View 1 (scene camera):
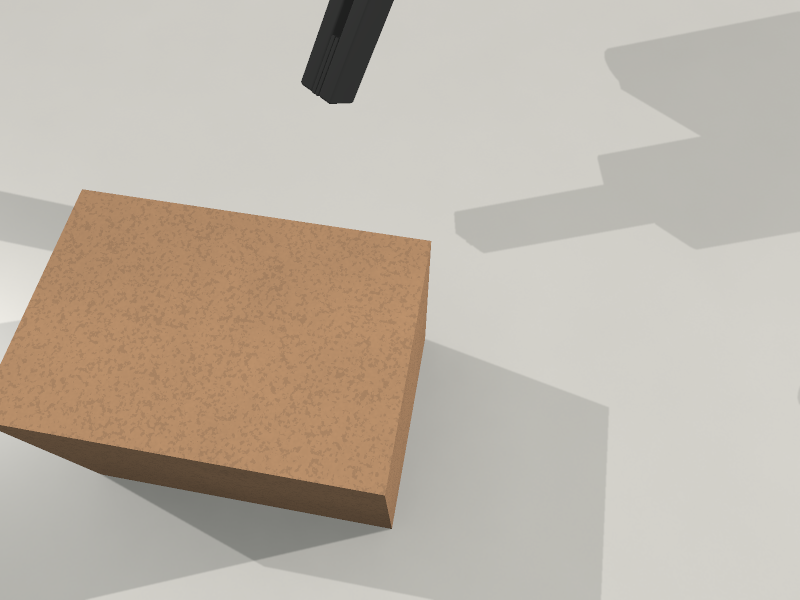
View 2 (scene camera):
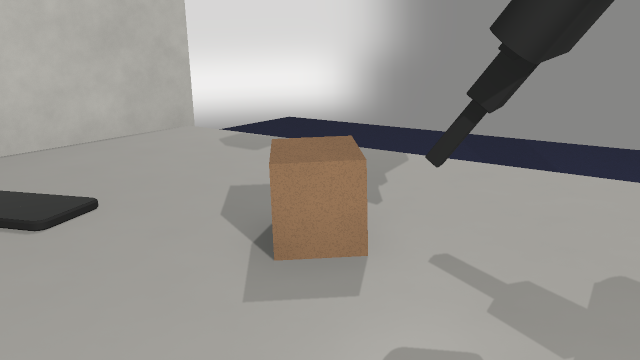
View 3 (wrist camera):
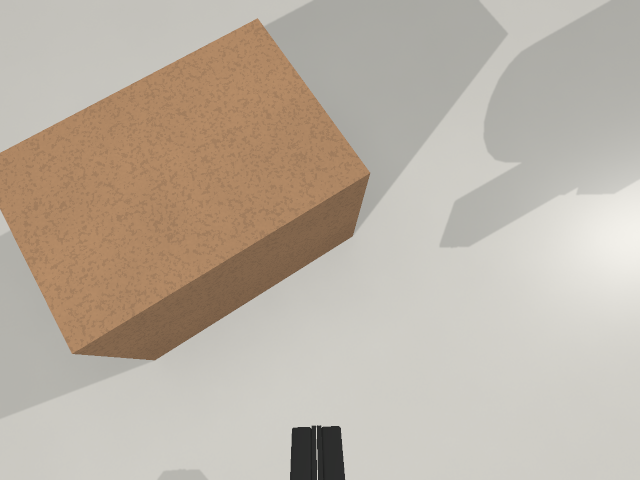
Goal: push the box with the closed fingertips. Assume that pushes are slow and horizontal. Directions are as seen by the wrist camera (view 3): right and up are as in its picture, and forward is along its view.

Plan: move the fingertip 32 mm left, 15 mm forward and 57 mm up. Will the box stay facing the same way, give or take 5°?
Yes.

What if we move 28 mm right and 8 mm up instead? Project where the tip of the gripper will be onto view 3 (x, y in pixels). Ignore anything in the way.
[421, 409]

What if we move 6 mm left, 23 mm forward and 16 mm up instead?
[297, 357]

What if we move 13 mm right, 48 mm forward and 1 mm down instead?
[352, 387]

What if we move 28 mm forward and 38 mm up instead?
[317, 285]

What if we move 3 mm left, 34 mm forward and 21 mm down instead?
[307, 460]

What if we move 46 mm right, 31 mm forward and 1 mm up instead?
[458, 398]

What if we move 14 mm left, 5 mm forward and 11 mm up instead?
[263, 393]

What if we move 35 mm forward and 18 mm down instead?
[317, 450]
